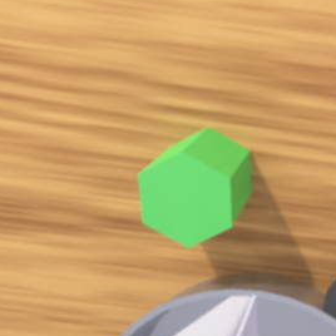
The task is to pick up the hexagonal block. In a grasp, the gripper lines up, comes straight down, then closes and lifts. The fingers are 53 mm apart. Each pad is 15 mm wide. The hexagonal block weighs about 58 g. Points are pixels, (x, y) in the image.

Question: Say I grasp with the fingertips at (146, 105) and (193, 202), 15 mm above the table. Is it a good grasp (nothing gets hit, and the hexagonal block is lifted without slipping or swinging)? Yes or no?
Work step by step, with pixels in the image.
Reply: Way in: a finger hits the hexagonal block at (190, 220).
Answer: No
